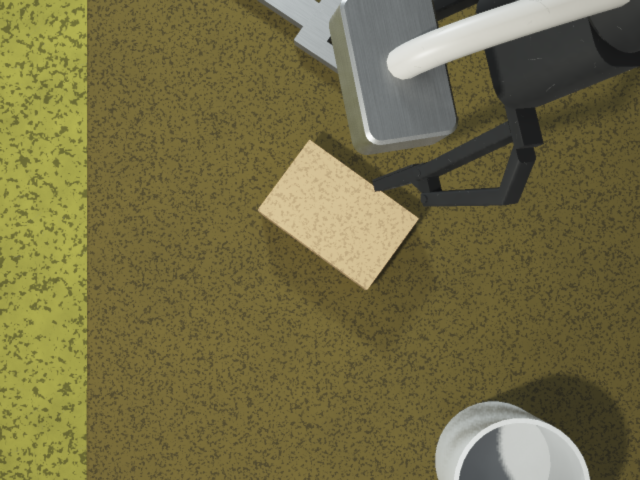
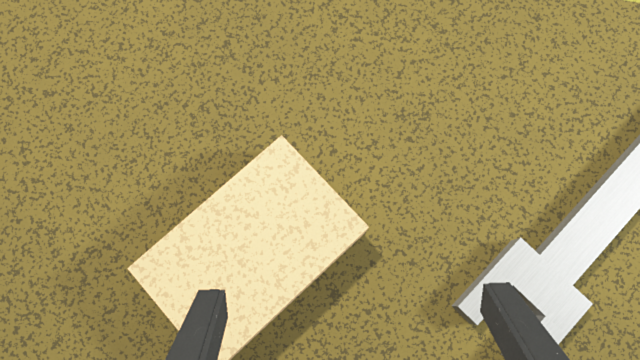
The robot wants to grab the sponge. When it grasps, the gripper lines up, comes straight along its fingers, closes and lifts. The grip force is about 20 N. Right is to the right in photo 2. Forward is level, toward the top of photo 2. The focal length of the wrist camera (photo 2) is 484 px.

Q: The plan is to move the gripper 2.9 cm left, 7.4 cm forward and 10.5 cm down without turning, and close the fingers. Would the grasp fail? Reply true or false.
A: true

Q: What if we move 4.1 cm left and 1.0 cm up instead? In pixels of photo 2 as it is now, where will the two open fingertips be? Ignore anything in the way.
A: (55, 303) and (331, 297)

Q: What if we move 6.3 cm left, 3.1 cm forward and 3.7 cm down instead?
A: (76, 214) and (269, 209)

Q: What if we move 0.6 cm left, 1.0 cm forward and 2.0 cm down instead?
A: (221, 270) and (440, 264)

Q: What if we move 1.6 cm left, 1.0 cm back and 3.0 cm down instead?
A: (193, 334) and (405, 329)

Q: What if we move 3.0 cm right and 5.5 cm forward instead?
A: (334, 115) and (565, 110)

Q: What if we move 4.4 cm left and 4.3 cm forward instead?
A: (84, 153) and (321, 148)
